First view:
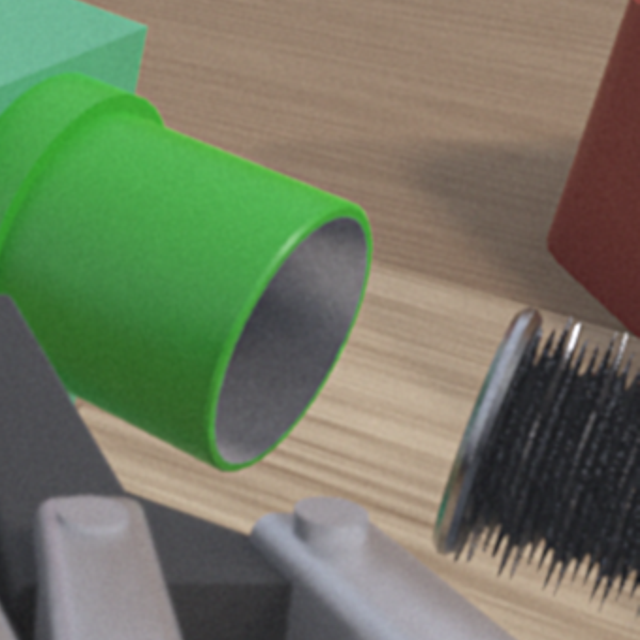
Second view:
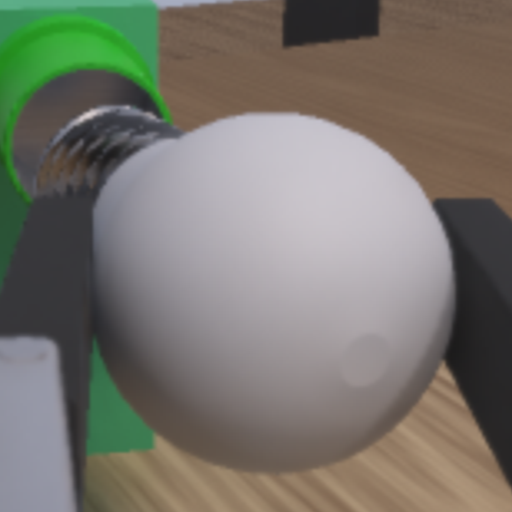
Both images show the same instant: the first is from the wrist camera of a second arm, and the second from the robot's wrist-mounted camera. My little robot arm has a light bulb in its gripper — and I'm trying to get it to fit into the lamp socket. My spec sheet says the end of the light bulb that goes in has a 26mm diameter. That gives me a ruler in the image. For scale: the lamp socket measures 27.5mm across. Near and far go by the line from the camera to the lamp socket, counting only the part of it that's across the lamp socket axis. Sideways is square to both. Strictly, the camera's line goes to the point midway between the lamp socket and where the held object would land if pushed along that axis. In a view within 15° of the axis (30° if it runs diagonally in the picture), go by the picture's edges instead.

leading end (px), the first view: (476, 429)
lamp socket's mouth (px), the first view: (292, 342)
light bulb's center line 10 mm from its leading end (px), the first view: (585, 464)
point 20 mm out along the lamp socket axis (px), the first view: (476, 427)
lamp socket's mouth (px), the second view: (90, 146)
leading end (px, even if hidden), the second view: (108, 181)
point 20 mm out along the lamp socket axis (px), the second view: (108, 180)
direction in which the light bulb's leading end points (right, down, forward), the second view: [-0.38, -0.32, 0.87]
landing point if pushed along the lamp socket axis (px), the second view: (90, 147)
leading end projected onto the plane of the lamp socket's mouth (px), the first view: (292, 344)
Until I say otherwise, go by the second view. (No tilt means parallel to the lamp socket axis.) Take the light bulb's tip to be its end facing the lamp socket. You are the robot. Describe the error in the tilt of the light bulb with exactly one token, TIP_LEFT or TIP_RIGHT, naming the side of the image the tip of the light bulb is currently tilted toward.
TIP_LEFT
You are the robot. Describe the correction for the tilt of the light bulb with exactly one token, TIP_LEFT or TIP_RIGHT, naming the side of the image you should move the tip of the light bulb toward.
TIP_RIGHT
